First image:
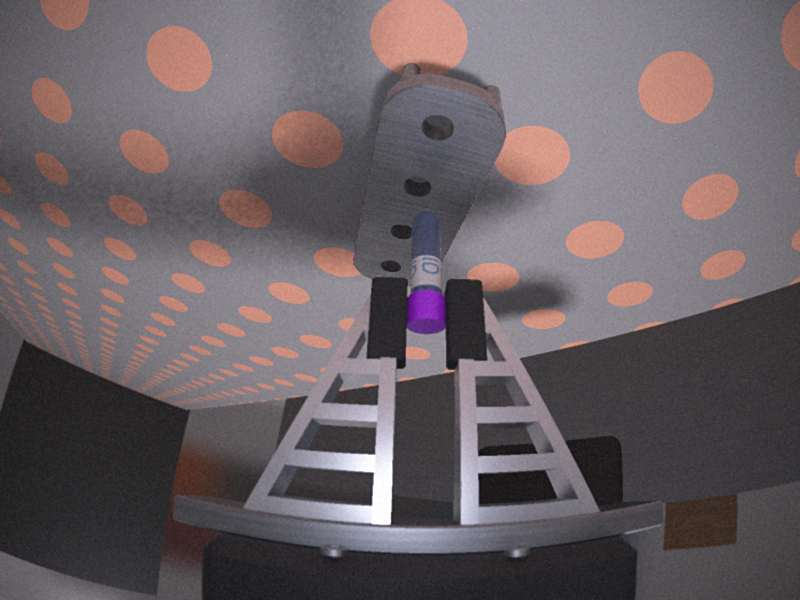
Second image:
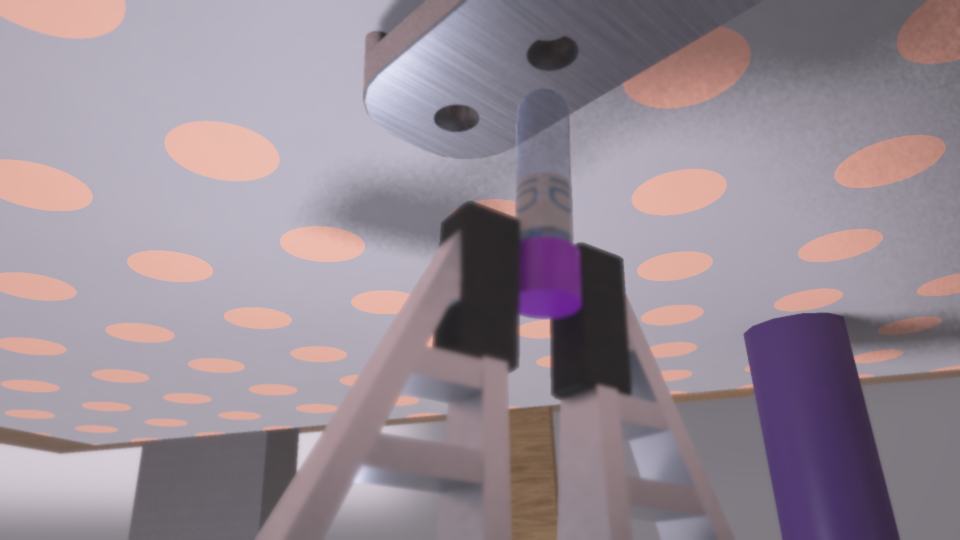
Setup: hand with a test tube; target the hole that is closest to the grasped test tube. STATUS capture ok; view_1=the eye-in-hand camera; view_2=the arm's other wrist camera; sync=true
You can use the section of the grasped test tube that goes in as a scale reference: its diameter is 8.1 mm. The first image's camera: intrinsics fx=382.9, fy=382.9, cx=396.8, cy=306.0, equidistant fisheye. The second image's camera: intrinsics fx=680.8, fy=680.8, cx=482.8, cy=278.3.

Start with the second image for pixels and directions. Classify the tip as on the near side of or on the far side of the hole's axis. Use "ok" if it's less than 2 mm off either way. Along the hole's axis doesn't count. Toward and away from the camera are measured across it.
near side
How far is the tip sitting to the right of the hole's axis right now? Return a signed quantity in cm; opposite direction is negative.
-0.22
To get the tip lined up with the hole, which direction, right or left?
right
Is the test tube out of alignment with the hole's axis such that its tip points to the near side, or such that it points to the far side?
far side
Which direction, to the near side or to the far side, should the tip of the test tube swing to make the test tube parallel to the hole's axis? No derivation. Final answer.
near side
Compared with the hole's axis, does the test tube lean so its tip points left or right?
right
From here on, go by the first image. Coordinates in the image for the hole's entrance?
(417, 187)
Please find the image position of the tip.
(425, 214)
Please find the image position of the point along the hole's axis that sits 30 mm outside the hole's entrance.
(406, 266)
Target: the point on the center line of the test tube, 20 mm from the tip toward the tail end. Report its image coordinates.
(426, 271)
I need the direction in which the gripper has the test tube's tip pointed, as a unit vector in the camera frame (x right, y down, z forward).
[0.03, -0.89, 0.45]
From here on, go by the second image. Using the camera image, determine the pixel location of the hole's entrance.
(552, 53)
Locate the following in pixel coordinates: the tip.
(542, 96)
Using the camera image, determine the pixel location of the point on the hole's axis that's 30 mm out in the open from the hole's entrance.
(568, 212)
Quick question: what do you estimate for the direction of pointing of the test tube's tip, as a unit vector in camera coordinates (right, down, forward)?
[0.03, -0.89, 0.45]
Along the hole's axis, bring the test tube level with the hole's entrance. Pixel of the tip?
(538, 43)
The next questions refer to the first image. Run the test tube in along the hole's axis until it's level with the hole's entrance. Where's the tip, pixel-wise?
(428, 189)
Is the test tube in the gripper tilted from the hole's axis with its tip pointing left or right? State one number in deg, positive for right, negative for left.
-6
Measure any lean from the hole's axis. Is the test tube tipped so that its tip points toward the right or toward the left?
Its tip points toward the left.
